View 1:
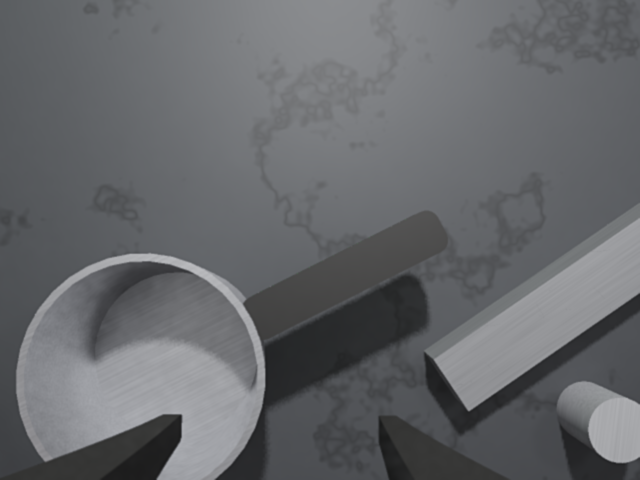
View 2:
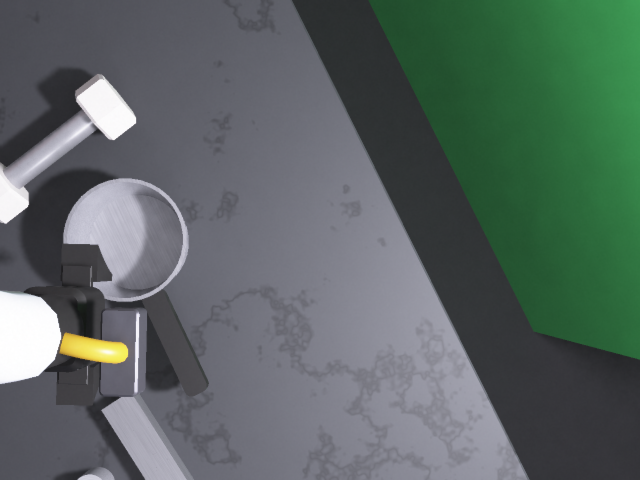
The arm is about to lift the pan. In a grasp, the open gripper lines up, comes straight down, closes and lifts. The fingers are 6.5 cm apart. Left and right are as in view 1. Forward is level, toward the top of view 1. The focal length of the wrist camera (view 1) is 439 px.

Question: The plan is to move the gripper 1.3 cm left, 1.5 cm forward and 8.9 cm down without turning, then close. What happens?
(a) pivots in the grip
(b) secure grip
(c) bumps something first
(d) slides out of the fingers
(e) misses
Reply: a

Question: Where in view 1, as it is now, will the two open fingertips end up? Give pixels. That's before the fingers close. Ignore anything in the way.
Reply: (209, 334) and (330, 335)

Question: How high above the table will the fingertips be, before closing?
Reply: 2.8 cm

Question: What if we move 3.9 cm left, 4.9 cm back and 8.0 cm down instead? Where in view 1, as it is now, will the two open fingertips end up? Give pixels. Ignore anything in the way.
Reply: (152, 465) and (280, 466)

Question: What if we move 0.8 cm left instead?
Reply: (158, 426) and (355, 427)

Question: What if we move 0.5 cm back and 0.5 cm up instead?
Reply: (177, 449) and (380, 450)

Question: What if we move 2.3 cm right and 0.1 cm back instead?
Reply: (250, 428) and (446, 430)

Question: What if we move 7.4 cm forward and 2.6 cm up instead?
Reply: (157, 193) and (389, 196)

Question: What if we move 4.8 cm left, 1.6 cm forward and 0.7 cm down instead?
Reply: (50, 372) and (237, 374)
